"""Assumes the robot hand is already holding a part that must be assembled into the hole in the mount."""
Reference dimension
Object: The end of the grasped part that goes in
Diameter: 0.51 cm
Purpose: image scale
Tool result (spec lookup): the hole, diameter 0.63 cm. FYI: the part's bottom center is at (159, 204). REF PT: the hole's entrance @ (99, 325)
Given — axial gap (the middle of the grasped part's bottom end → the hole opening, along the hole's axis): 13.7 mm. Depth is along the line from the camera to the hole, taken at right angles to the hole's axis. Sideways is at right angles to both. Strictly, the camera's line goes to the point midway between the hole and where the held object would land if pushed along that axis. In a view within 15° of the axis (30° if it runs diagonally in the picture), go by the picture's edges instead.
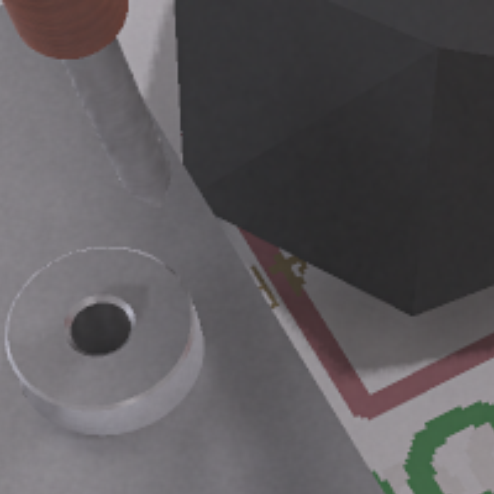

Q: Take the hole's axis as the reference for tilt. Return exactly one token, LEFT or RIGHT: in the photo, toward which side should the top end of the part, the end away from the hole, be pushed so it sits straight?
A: RIGHT
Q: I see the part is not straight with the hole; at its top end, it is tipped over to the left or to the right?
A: It is tipped to the left.
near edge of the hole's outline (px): (107, 350)
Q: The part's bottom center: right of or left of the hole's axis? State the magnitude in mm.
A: right, 9.7 mm
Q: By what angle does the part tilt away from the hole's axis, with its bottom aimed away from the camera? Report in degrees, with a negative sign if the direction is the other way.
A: +9
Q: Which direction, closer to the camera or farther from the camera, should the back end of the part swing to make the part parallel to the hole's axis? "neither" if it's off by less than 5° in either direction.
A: farther
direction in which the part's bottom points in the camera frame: [0.00, 0.24, 0.97]
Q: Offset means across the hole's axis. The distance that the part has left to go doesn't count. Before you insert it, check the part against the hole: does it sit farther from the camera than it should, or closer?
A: Farther
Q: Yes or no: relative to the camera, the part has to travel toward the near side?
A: Yes
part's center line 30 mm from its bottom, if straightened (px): (99, 12)
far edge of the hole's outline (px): (91, 301)
